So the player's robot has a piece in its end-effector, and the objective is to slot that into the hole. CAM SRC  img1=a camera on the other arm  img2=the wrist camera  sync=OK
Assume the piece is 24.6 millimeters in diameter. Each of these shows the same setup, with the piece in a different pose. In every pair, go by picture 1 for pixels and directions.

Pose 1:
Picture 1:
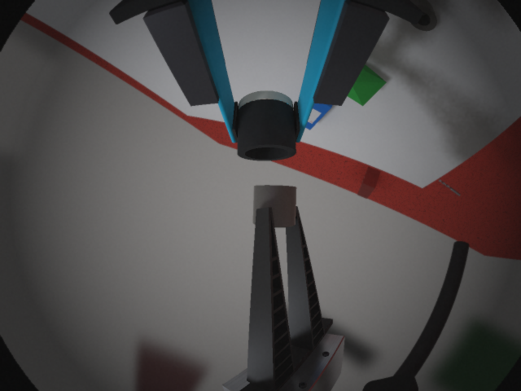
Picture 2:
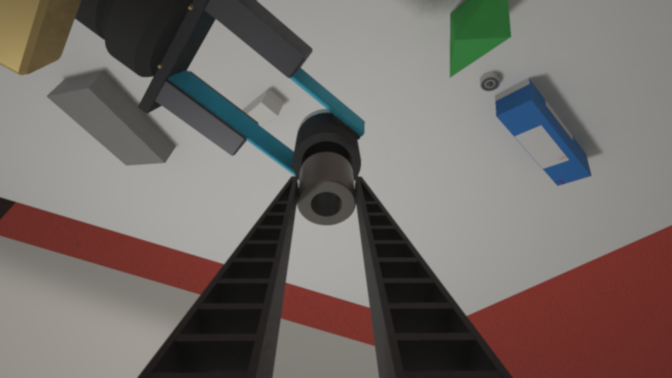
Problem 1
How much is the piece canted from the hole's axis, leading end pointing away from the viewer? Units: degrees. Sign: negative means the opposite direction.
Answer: -2.1
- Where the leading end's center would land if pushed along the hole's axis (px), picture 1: (274, 152)
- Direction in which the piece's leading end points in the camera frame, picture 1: [0.03, -1.00, 0.03]

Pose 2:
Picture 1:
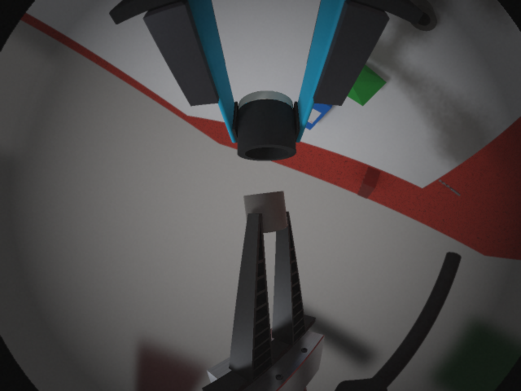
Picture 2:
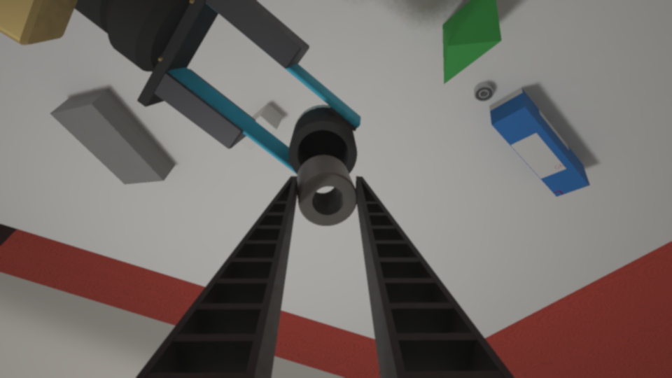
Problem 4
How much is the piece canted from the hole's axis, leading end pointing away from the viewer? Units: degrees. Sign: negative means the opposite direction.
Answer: -3.4
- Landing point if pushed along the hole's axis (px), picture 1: (262, 155)
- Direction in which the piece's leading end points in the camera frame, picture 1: [-0.12, -0.99, 0.00]

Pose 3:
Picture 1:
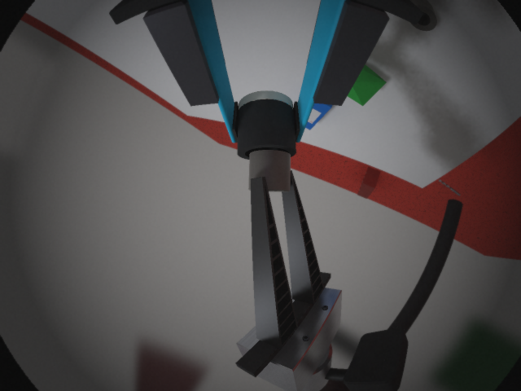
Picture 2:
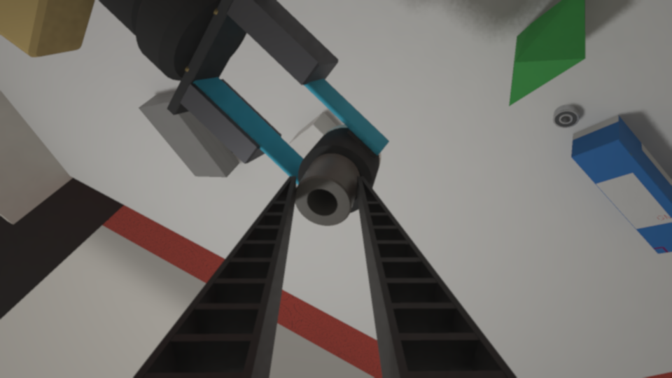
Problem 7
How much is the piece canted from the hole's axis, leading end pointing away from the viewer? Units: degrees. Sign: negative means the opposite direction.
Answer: -2.9
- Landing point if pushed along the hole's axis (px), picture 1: (270, 153)
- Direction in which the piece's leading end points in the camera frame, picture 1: [0.03, -1.00, 0.01]

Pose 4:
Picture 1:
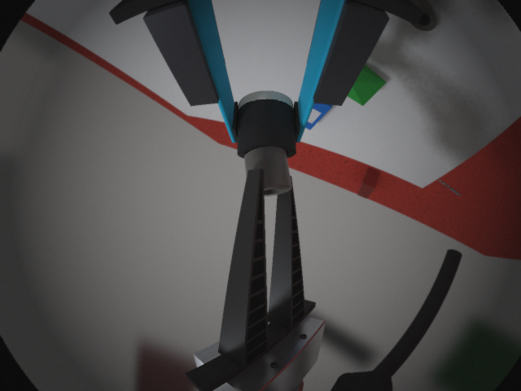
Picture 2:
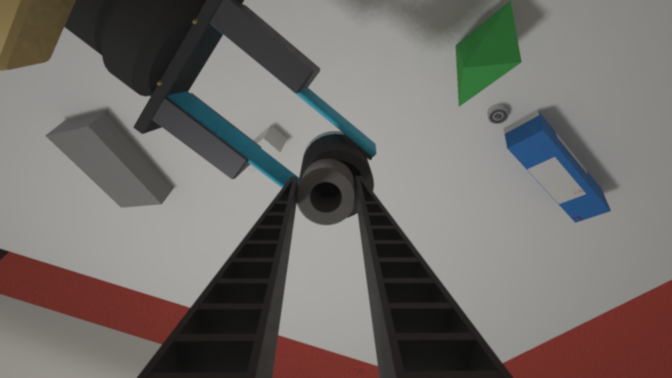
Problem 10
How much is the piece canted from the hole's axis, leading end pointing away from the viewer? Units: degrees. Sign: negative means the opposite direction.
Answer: 7.9
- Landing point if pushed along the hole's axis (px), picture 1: (265, 152)
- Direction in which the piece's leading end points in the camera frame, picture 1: [-0.13, -0.97, 0.20]

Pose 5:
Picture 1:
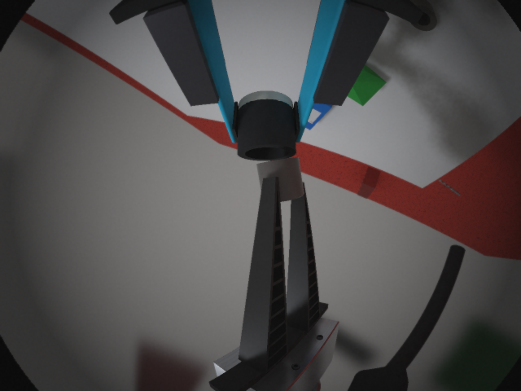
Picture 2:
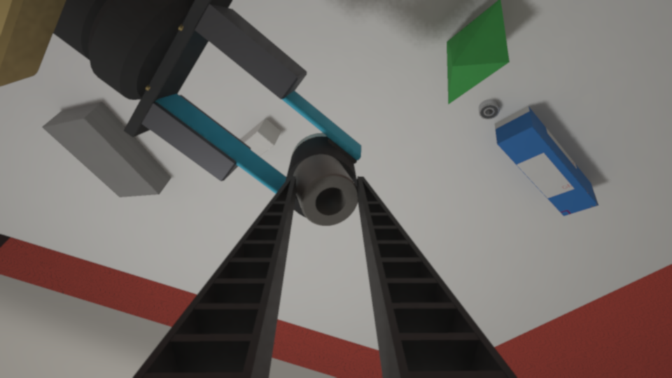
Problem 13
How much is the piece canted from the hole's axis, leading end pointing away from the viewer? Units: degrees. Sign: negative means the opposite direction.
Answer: -11.6
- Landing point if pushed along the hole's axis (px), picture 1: (277, 151)
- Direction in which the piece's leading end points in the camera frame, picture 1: [-0.16, -0.98, -0.13]

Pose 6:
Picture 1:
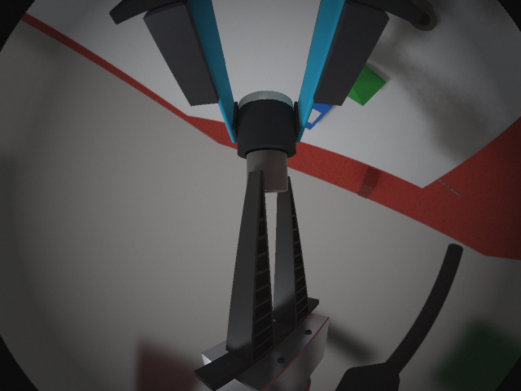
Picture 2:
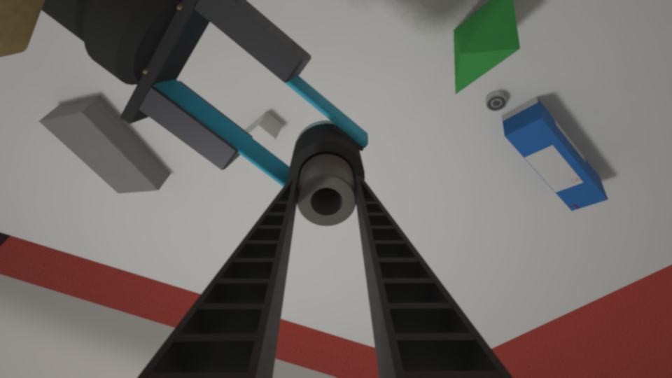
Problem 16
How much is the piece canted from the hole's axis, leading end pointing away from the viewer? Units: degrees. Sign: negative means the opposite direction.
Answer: 0.0
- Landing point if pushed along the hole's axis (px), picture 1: (266, 154)
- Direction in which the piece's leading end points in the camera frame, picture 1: [-0.02, -1.00, 0.06]
